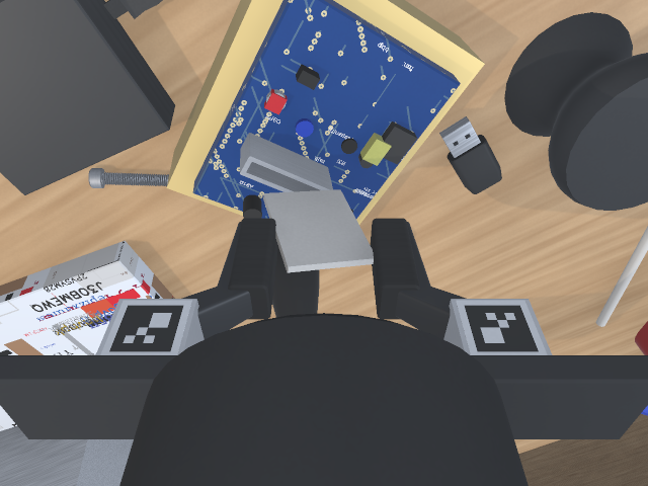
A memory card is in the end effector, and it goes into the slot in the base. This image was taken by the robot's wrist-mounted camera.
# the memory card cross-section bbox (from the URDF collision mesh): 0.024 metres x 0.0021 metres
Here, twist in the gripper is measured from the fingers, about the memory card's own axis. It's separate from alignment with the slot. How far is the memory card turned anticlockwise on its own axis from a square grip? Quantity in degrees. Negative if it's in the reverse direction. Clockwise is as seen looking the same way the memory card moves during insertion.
-8.2
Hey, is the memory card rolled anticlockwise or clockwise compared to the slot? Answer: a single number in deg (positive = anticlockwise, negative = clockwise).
22.7
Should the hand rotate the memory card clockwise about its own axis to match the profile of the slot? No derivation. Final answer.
yes
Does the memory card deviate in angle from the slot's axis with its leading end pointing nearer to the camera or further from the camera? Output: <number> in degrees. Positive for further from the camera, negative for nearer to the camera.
-1.2
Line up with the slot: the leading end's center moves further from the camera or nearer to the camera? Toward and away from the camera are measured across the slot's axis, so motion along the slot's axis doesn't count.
nearer
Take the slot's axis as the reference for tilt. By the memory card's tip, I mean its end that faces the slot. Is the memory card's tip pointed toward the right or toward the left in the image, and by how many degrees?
Toward the left, 9.0°
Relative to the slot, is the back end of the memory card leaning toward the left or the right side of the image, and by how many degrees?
Toward the right side, 9.0 degrees
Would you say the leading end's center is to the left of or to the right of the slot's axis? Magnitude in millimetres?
right, 4 mm
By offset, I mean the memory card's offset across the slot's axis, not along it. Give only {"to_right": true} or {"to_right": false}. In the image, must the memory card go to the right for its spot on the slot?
{"to_right": false}
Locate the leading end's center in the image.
(302, 193)
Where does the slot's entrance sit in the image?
(288, 183)
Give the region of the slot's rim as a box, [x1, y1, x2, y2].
[246, 161, 328, 202]
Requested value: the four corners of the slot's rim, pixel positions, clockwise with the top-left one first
(252, 161), (328, 193), (321, 202), (246, 172)
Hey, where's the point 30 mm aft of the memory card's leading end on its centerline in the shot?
(331, 260)
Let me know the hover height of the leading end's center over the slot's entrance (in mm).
3 mm
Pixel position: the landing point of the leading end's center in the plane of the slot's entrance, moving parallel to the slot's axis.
(301, 187)
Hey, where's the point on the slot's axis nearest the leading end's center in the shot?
(288, 189)
